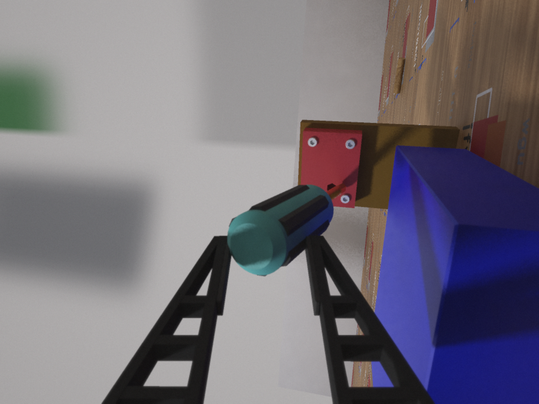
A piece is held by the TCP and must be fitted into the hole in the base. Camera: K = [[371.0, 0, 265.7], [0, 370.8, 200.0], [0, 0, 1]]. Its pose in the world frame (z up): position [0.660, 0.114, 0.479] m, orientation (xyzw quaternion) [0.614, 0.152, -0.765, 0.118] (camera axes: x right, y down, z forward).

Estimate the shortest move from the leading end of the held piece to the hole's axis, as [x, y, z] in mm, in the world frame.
[0.0, -1.8, 5.6]

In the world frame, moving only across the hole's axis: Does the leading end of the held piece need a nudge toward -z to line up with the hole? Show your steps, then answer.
Move to the right ≈ -5.5 mm, along [0.00, -0.05, -1.00]
Move away from the viewer ≈ 2.0 mm, along [0.00, -1.00, 0.05]
z: -5.5 × -1.0 + 2.0 × 0.05 = 5.6 mm
=> No

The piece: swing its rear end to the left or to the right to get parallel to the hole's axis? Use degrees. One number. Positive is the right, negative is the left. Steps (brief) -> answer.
Tip at [342, 187]
50 mm back along its center line: [311, 207]
If it were straight, that would be at [338, 227]
The difference has a component of 29.2 px to the left
At about 2.37 px/mm, that's 29.2 / 2.37 = 12.3 mm
Its rear end leans asin(12.3 / 50) = 14° that way, so its tip points to the right
=> +14

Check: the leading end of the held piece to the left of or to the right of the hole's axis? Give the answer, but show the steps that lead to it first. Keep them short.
Tip at [342, 187], hole at [331, 188]
Gap along the axis ≈ 2.8 mm
Pushed straight in, it lands at [342, 185]
Its miss has a component of 10.1 px to the right
Scale that way ≈ 1.82 px/mm
Offset = 10.1 / 1.82 = 5.5 mm
=> Right

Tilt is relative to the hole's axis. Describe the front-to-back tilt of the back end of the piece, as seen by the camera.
Leaning toward the camera

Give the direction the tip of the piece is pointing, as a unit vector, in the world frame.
[-0.96, -0.14, -0.24]
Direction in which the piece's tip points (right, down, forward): [0.44, -0.20, 0.87]
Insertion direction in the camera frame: [0.22, -0.37, 0.90]
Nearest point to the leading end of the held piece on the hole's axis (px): [331, 189]
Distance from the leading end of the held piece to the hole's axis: 5.9 mm
